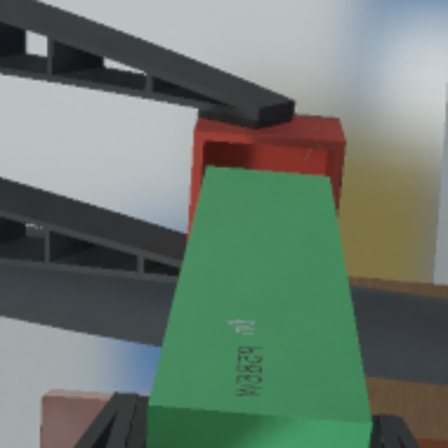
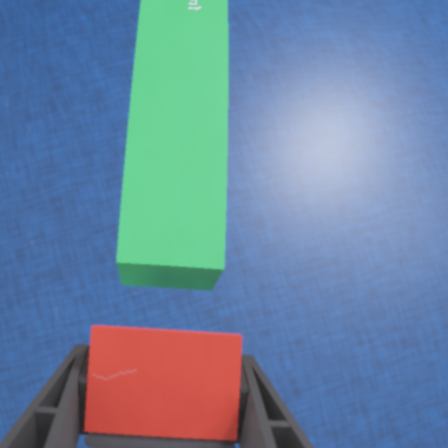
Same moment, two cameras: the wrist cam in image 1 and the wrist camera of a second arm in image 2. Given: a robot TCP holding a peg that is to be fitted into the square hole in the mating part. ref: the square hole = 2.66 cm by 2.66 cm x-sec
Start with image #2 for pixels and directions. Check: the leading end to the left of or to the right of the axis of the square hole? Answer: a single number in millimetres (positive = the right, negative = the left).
0

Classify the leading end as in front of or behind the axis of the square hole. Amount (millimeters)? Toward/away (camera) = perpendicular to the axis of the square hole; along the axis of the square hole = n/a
0 mm

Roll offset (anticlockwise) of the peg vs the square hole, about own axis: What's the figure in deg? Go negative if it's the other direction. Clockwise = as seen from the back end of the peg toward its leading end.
0
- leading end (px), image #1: [263, 228]
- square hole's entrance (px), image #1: [263, 207]
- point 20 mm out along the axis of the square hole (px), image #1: [262, 238]
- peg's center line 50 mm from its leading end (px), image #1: [258, 333]
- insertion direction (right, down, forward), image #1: [0.06, -0.48, 0.87]
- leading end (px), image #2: [168, 277]
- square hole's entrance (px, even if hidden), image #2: [164, 338]
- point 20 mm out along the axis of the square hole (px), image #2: [169, 255]
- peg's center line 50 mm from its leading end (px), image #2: [178, 98]
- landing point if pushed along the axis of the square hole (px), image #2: [164, 338]
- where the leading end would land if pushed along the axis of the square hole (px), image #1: [263, 207]

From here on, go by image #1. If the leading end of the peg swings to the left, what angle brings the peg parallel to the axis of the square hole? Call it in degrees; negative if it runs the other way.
0
